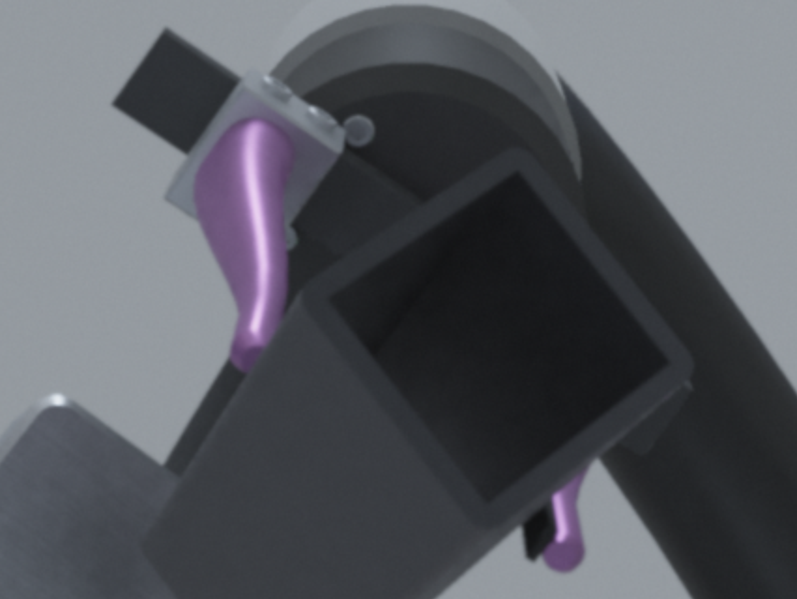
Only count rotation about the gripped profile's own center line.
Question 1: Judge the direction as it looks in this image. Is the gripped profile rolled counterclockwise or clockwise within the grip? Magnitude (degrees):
23° clockwise
